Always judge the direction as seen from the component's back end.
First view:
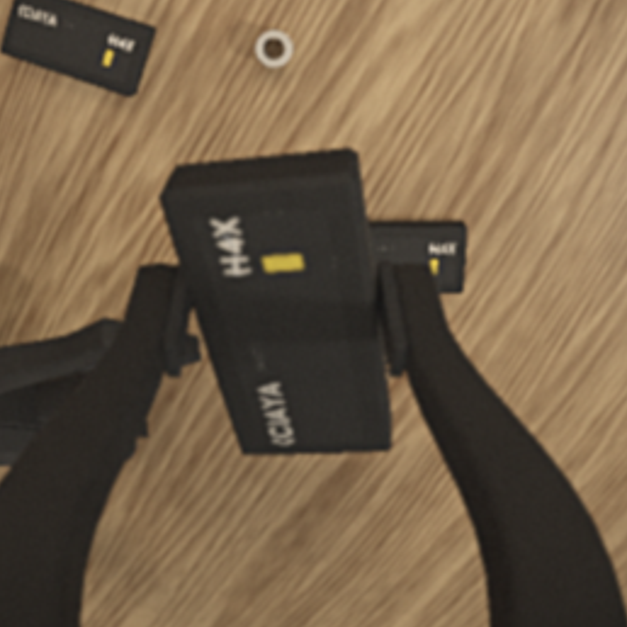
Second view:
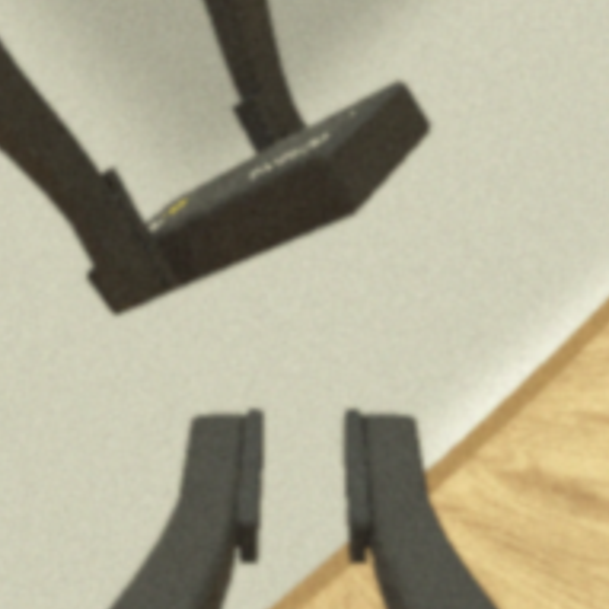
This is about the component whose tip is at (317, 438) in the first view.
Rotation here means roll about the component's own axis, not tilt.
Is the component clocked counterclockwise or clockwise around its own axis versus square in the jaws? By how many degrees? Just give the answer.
7° clockwise
